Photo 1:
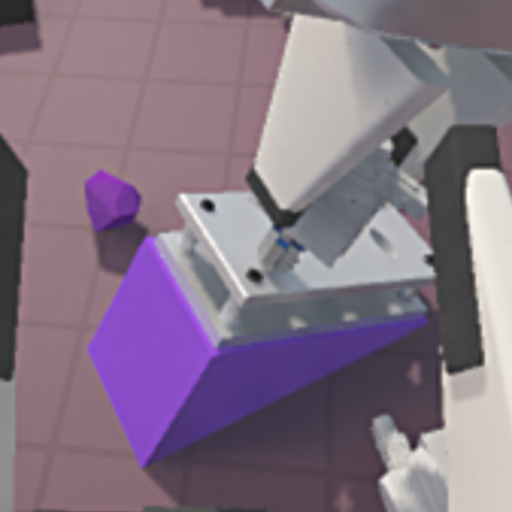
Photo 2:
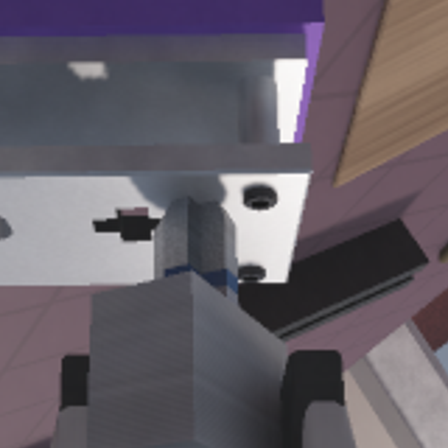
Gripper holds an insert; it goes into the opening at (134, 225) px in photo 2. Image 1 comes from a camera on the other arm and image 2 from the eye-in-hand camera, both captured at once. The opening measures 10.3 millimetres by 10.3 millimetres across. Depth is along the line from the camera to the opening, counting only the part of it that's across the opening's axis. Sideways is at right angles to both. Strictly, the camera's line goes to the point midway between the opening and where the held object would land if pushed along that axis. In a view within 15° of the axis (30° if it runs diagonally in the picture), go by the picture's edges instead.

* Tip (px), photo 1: x=271, y=263
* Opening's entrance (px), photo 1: x=283, y=248
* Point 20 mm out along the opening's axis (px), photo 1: x=319, y=189
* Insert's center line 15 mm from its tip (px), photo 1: x=300, y=221
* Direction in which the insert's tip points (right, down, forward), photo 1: [-0.43, 0.75, 0.51]
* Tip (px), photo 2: x=194, y=211
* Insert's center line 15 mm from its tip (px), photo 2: x=196, y=327
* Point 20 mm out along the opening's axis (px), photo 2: x=132, y=380
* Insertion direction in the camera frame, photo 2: [-0.01, -0.96, 0.30]
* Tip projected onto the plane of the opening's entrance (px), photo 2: x=194, y=208
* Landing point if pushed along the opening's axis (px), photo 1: x=270, y=264
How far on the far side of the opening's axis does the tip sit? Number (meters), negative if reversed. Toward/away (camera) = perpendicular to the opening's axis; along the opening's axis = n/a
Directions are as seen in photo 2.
-0.005
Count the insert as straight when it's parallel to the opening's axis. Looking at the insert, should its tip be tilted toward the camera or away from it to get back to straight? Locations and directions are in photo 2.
toward
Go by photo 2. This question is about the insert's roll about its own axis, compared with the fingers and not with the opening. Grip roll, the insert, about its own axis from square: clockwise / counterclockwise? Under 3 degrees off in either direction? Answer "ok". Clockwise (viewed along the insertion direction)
Counterclockwise
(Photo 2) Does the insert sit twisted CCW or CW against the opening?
It sits twisted 27.2° CCW.
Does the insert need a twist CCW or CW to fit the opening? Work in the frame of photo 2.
It needs a 27.2° twist CW.
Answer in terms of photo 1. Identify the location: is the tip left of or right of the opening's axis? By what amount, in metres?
0.001 m left
